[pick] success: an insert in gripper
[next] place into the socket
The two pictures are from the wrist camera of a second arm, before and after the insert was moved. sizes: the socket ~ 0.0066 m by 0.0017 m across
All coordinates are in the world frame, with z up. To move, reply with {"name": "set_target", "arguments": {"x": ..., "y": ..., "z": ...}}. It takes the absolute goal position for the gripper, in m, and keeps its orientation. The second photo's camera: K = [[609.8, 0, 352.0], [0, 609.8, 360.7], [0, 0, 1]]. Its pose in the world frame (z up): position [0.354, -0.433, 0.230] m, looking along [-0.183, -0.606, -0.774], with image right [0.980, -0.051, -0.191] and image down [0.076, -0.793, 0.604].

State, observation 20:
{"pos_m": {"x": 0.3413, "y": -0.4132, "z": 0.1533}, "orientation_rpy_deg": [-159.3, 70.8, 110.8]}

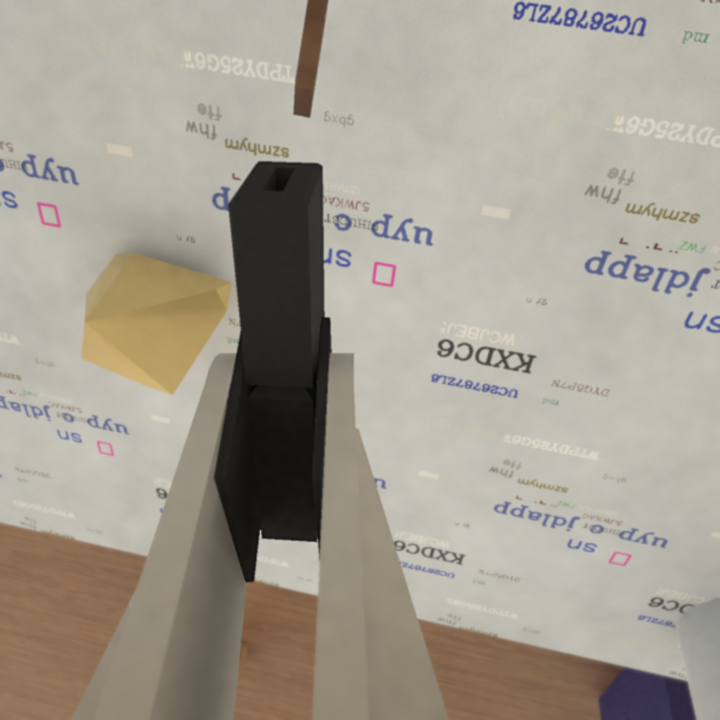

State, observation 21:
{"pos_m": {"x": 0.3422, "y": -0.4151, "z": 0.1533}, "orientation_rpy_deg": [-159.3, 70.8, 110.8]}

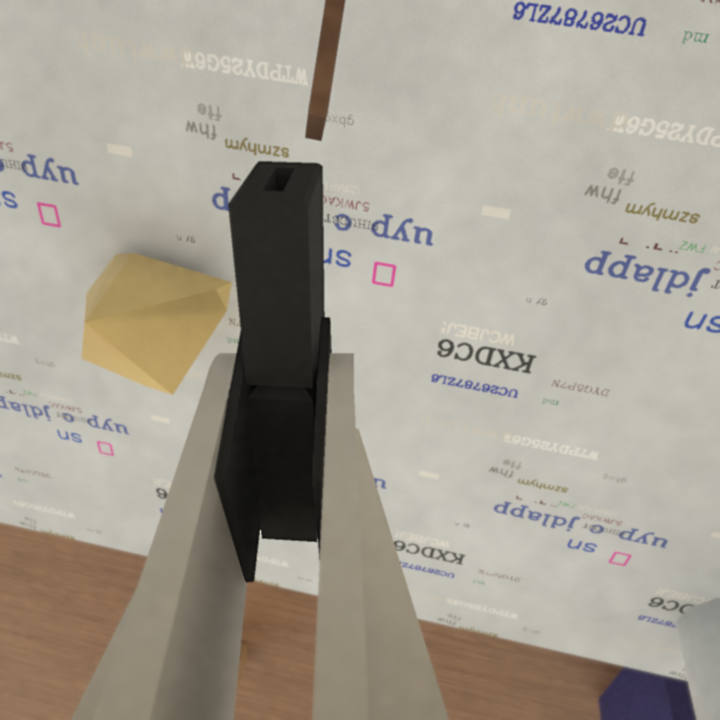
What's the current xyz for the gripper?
{"x": 0.3422, "y": -0.4151, "z": 0.1533}
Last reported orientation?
[-159.3, 70.8, 110.8]
